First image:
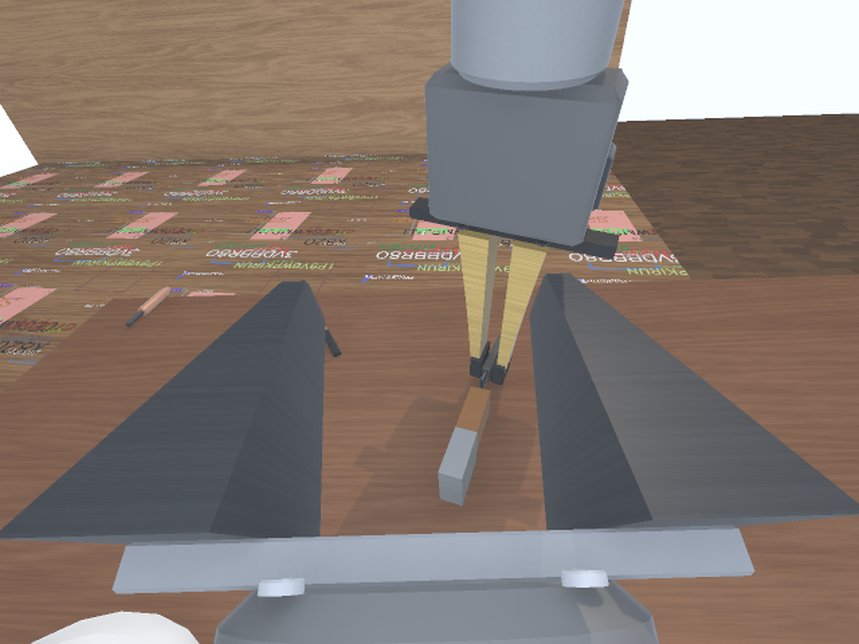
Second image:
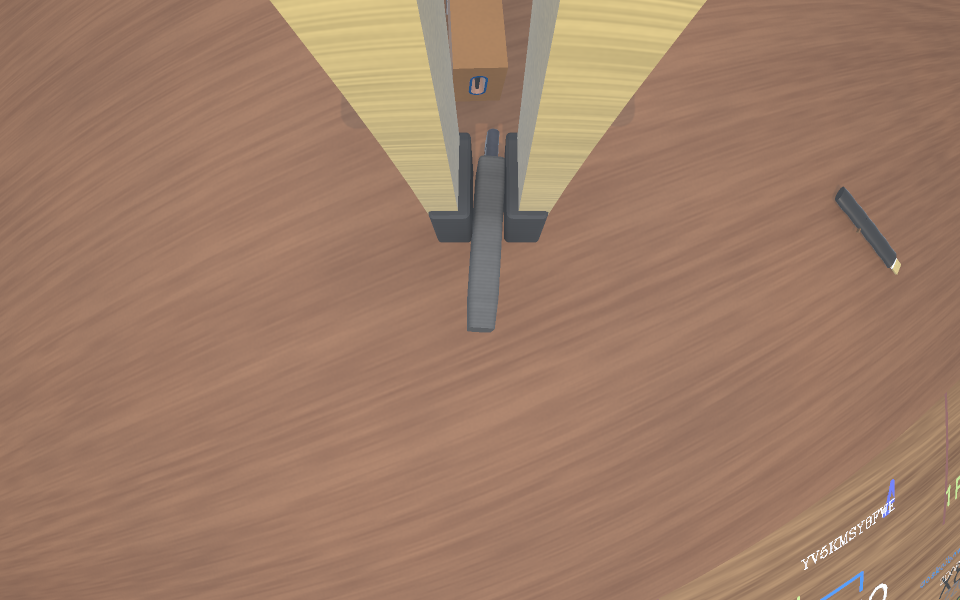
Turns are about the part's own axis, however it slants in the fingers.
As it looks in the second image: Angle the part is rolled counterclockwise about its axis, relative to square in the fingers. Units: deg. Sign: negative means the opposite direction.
-5
